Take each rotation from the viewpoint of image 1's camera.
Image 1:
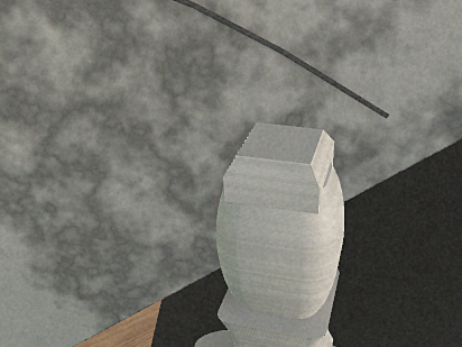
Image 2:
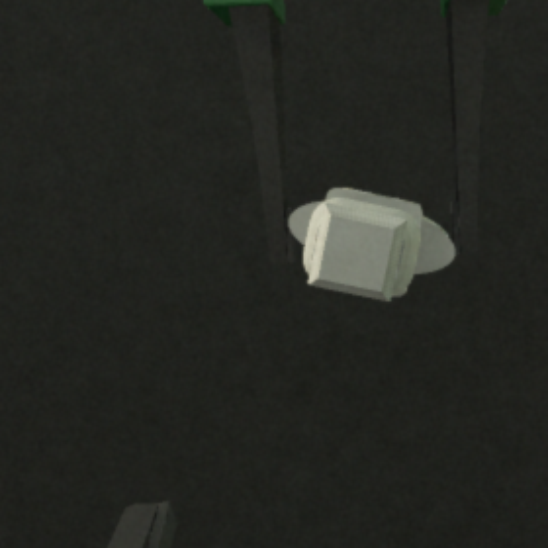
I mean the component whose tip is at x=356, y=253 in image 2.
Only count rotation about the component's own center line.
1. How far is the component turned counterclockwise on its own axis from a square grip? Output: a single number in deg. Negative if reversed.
-15
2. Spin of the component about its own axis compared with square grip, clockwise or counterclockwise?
Clockwise
